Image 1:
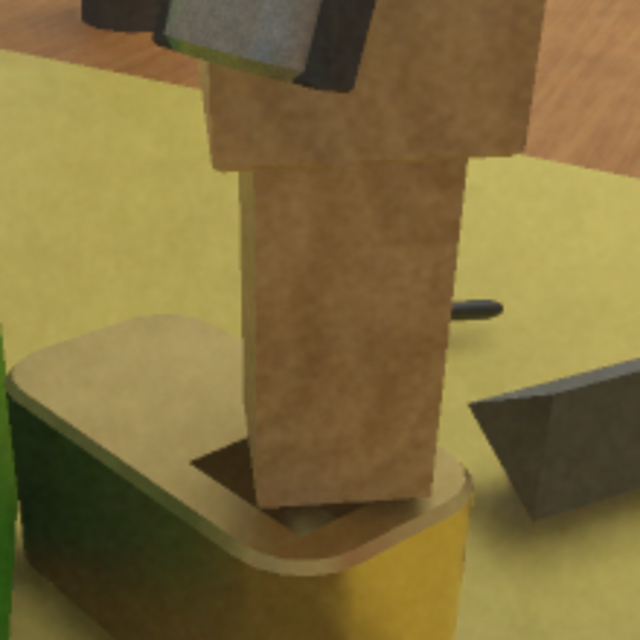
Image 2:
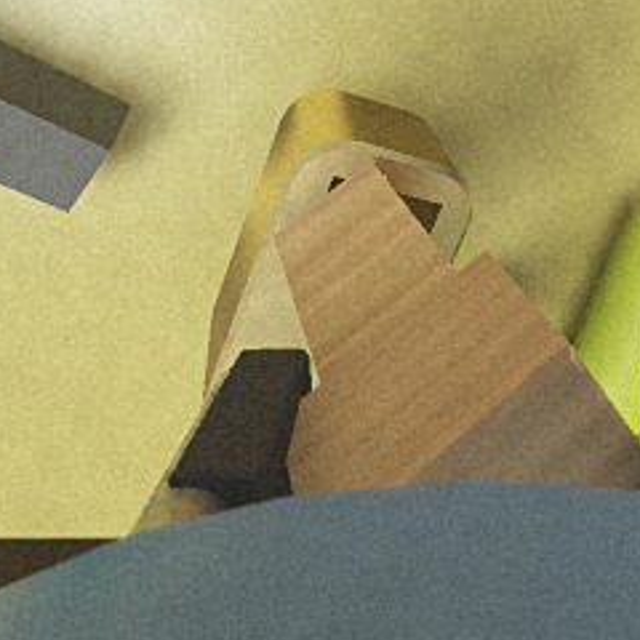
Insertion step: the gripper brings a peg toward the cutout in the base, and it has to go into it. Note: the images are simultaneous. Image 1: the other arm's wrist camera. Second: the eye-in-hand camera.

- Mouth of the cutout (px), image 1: (306, 468)
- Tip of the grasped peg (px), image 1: (332, 452)
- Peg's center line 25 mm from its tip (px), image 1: (338, 304)
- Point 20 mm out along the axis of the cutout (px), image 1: (311, 344)
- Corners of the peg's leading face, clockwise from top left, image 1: (248, 410), (396, 401), (424, 497), (262, 508)
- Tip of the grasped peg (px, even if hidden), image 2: (355, 236)
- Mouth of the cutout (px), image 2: (369, 241)
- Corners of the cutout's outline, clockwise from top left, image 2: (333, 175), (443, 204), (401, 301), (293, 279)
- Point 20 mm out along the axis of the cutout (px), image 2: (384, 295)
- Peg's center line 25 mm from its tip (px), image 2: (390, 298)
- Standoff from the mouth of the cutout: 2 mm
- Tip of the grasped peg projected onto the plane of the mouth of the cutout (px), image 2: (354, 231)
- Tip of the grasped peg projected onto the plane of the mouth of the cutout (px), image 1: (332, 463)
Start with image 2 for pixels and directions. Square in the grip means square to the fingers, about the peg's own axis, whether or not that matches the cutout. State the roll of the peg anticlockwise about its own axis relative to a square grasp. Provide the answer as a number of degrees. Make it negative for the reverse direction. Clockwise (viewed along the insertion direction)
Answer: 31
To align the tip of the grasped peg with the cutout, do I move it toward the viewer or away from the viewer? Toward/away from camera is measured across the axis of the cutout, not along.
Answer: Away
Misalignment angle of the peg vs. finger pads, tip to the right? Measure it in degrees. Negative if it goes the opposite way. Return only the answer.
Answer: -23
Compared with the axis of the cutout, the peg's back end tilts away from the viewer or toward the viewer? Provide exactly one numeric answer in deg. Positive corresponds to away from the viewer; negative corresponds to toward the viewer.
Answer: -1
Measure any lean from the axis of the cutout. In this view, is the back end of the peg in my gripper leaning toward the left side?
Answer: No
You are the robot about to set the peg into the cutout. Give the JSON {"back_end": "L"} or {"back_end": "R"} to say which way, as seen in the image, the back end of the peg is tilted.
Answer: {"back_end": "R"}
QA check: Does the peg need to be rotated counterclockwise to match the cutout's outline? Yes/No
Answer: Yes
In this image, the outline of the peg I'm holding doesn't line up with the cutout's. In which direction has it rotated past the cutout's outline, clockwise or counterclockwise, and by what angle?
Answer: Clockwise, 35°.
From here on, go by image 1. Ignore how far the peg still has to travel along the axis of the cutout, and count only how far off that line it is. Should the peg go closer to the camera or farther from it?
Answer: Closer
